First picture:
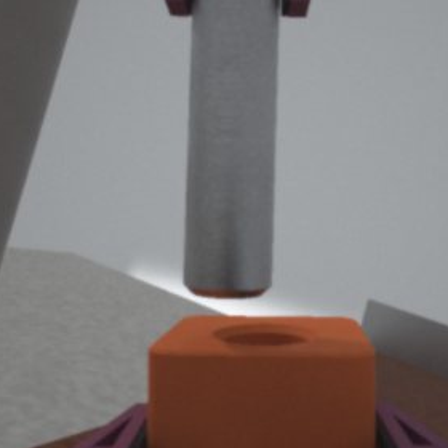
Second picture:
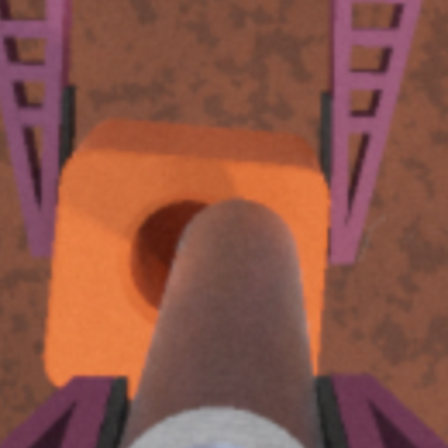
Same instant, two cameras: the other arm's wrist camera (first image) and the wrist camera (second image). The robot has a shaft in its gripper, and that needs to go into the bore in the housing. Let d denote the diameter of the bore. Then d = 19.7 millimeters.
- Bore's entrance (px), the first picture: [265, 333]
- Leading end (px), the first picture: [227, 293]
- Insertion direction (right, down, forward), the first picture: [0.00, 1.00, -0.05]
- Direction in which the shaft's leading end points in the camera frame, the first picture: [-0.03, 1.00, -0.04]
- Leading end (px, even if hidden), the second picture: [238, 257]
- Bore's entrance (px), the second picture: [187, 262]
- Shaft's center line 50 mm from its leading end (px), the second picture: [229, 365]
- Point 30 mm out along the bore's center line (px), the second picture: [179, 320]
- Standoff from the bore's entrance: 0.0092 m
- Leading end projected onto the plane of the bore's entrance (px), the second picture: [237, 242]
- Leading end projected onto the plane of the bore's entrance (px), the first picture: [227, 336]

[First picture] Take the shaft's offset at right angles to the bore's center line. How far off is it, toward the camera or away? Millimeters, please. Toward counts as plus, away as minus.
+3.2 mm

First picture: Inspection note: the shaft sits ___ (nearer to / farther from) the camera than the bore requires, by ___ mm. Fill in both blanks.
Nearer to, 3.2 mm

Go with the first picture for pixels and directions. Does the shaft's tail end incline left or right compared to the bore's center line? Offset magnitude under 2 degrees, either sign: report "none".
none

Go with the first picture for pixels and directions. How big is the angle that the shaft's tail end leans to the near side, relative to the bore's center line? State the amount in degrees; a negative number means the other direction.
+0.9

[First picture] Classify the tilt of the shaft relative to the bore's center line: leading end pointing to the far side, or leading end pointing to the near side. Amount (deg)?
Far side, 0.9 degrees

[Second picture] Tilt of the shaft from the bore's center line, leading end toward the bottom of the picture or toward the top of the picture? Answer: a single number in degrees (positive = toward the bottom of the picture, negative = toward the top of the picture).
+0.9

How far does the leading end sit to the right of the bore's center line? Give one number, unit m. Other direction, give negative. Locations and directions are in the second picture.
+0.0083
